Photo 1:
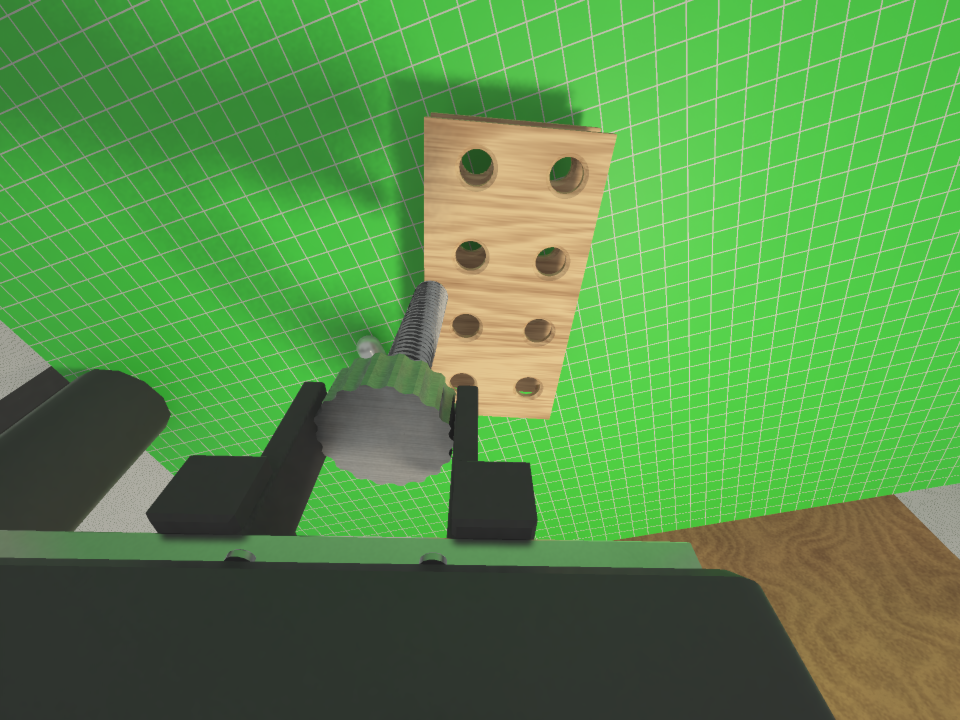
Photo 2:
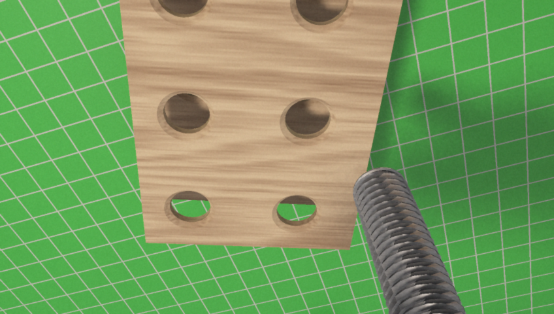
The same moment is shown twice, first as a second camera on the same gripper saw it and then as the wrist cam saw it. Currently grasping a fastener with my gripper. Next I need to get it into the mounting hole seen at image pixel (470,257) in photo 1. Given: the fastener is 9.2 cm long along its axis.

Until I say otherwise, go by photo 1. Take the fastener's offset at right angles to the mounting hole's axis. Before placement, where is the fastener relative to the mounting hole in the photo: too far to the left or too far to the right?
It's too far to the left.
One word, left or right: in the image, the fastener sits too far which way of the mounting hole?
left
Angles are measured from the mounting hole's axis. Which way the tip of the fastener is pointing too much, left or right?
It points too much to the right.
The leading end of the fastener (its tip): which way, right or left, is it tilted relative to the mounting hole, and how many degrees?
Right, 3°
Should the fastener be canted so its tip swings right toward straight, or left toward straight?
Left
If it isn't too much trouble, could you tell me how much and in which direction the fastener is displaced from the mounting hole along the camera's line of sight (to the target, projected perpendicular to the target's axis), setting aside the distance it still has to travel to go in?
5.3 mm away from the camera
